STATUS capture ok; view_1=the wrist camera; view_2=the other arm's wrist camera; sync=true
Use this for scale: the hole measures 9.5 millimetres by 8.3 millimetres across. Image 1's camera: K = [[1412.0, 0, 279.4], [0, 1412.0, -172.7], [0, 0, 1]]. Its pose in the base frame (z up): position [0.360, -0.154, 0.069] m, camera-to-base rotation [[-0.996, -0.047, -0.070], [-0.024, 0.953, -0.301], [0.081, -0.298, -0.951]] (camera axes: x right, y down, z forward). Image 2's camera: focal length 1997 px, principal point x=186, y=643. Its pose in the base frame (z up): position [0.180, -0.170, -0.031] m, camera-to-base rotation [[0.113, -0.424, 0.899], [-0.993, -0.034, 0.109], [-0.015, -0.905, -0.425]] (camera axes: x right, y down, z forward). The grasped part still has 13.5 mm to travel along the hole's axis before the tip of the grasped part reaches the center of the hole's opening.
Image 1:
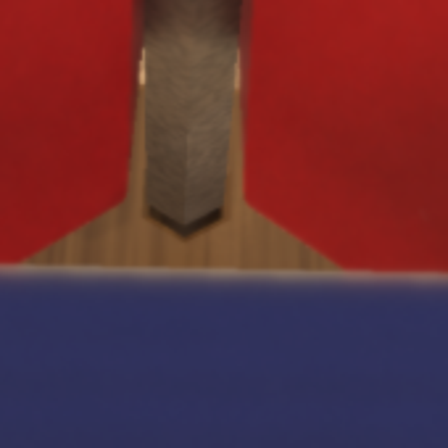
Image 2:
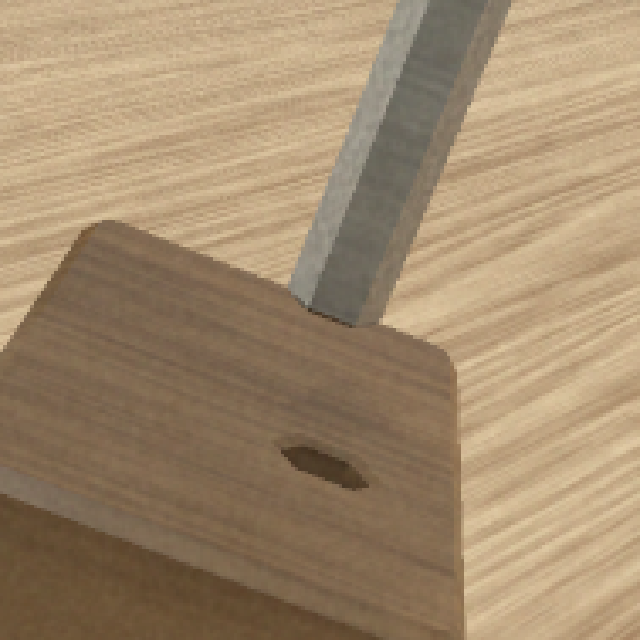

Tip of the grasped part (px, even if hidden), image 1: x=185, y=185
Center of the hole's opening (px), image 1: x=186, y=194
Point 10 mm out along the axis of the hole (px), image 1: x=189, y=155
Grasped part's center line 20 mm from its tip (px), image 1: x=189, y=95
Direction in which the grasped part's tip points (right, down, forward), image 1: [-0.07, 0.61, 0.79]
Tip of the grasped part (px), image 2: x=331, y=310
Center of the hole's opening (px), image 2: x=326, y=461
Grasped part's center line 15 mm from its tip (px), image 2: x=393, y=154
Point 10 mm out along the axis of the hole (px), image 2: x=367, y=365
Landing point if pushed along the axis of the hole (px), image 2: x=278, y=441
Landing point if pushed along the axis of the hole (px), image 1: x=181, y=236
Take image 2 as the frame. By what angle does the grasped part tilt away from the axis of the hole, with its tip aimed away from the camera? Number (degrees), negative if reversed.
-1
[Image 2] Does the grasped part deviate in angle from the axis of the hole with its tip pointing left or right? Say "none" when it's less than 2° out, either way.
none
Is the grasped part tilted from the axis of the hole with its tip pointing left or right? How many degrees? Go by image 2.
0°
